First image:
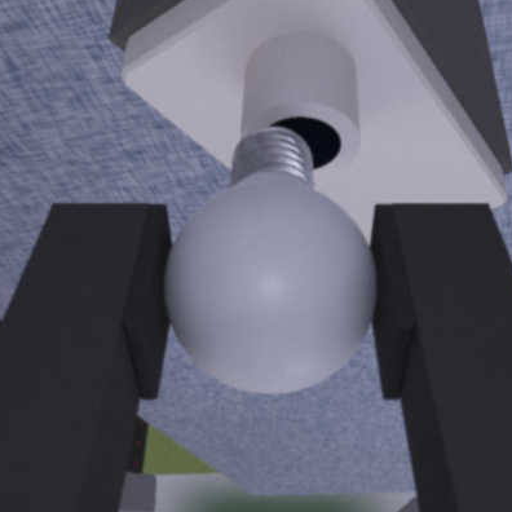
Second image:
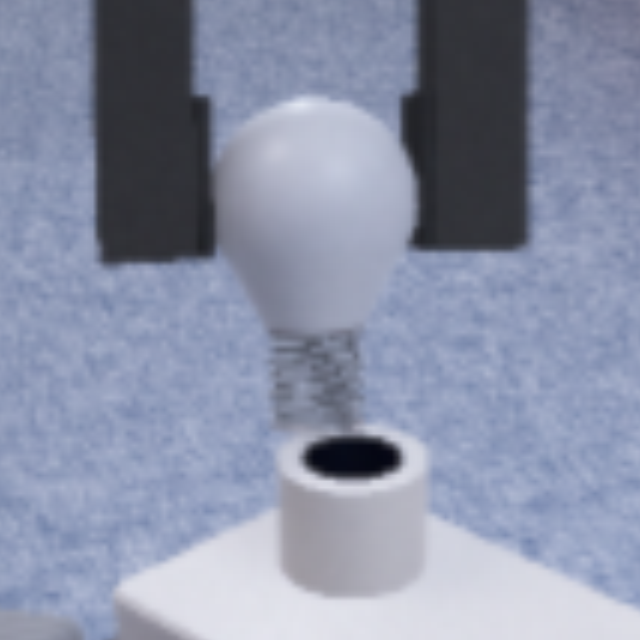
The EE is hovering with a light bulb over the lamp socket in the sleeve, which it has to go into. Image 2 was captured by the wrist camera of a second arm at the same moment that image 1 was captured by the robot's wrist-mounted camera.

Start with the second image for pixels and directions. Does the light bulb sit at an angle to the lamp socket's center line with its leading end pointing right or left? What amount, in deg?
Right, 1°
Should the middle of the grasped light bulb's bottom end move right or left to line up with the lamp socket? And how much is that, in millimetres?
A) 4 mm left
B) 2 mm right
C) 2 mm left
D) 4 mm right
D
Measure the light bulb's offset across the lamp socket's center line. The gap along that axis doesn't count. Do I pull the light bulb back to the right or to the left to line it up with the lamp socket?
right
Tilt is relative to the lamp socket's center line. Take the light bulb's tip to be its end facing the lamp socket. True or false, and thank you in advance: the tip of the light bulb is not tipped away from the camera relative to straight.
True
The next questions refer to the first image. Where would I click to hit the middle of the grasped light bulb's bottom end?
(272, 160)
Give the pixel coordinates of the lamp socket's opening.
(300, 145)
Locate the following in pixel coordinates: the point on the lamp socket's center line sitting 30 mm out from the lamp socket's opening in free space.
(298, 326)
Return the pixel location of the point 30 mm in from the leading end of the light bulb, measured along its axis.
(270, 307)
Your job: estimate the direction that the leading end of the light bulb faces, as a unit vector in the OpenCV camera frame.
[0.00, -0.67, 0.74]
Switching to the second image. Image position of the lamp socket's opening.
(352, 457)
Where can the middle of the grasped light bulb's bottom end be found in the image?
(317, 426)
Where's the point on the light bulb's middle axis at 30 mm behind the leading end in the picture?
(312, 173)
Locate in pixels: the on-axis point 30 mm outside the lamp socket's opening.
(354, 221)
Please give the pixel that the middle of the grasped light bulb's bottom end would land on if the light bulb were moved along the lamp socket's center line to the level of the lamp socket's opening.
(317, 455)
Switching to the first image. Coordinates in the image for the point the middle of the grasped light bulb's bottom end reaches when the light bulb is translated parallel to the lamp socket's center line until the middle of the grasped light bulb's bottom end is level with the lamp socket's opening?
(273, 139)
